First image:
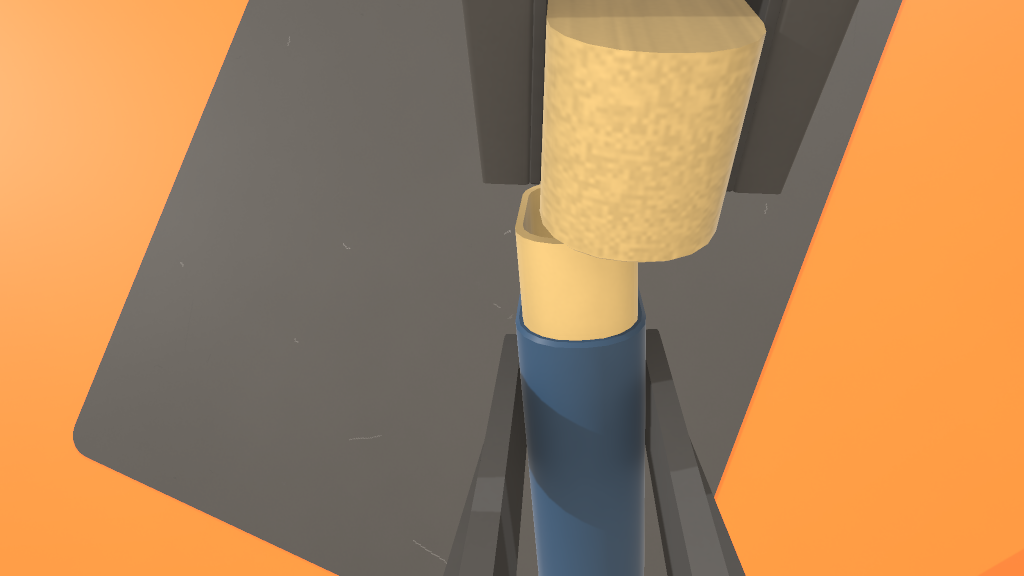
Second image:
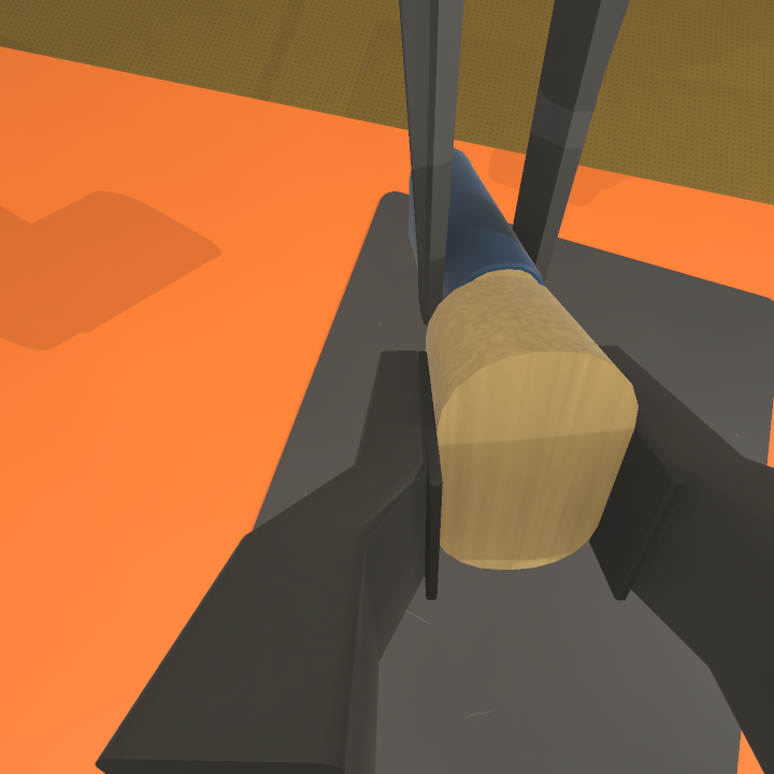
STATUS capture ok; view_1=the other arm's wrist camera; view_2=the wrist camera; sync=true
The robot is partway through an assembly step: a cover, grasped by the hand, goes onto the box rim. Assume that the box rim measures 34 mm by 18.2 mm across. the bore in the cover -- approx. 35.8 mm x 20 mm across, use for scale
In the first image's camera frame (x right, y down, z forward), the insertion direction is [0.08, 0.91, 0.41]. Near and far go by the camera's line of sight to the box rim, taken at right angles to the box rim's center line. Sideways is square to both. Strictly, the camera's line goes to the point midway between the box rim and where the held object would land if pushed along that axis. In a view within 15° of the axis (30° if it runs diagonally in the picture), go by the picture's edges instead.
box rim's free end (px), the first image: (575, 206)
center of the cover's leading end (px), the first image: (622, 183)
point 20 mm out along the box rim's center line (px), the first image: (569, 76)
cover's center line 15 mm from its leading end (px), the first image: (635, 82)
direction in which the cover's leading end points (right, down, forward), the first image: [0.00, 0.78, 0.63]
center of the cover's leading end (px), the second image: (488, 380)
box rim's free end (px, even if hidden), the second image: (510, 382)
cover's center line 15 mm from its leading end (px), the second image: (506, 432)
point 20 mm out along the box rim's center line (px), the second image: (544, 465)
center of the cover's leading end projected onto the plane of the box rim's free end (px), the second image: (481, 361)
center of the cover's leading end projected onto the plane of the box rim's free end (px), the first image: (622, 217)

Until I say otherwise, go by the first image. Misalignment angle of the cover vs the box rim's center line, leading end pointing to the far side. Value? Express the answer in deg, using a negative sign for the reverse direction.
14

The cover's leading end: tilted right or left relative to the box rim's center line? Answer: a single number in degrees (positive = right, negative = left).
-6

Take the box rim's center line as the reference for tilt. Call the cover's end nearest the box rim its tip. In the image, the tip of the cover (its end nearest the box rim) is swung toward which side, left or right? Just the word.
left

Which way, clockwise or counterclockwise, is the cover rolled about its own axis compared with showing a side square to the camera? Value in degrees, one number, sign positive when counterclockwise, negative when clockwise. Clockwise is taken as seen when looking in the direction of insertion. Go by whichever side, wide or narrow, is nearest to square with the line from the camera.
7

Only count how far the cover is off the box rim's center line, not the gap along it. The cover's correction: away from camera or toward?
Away from the camera.

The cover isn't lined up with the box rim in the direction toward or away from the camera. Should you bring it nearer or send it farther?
Farther

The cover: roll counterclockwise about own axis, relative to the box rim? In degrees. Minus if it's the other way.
0
